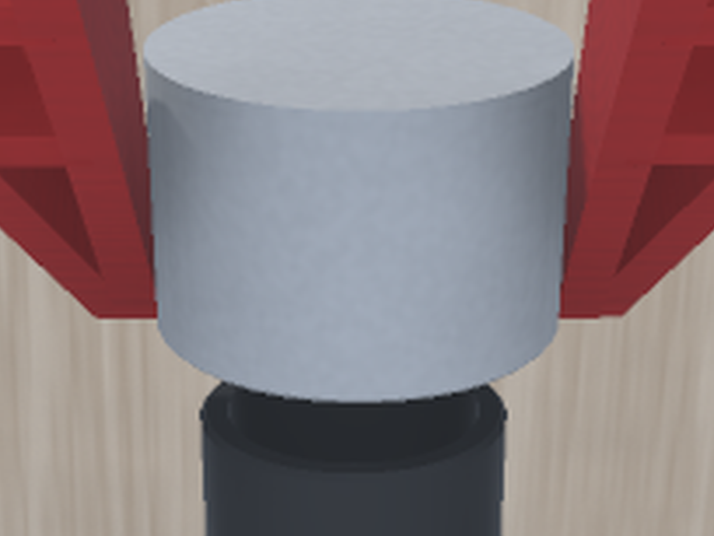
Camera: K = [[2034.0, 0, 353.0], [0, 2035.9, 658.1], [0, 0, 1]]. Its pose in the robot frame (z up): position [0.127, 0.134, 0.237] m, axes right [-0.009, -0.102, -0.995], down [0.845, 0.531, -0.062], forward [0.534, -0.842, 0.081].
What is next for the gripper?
It's lined up and straight, so guide it straight on.
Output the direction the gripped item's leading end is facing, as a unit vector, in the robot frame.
[1.00, 0.00, -0.01]
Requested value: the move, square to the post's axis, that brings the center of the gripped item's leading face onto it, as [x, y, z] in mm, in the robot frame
[0.0, -0.2, 0.3]
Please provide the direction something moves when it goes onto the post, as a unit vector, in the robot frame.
[1.00, 0.00, -0.01]
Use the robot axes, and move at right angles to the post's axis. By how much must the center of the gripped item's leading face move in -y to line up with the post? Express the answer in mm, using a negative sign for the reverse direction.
0
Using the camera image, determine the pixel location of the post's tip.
[353, 406]
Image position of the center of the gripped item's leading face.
[358, 319]
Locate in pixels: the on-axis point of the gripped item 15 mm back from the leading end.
[358, 57]
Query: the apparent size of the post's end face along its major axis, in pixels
307 px
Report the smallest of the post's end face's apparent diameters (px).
132 px
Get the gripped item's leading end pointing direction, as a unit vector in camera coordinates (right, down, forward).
[0.00, 0.84, 0.53]
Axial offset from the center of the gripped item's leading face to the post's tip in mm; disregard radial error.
6 mm
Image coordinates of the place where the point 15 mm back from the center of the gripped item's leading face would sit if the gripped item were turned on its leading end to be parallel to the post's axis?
[358, 57]
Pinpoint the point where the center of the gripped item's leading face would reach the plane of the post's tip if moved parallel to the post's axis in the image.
[357, 408]
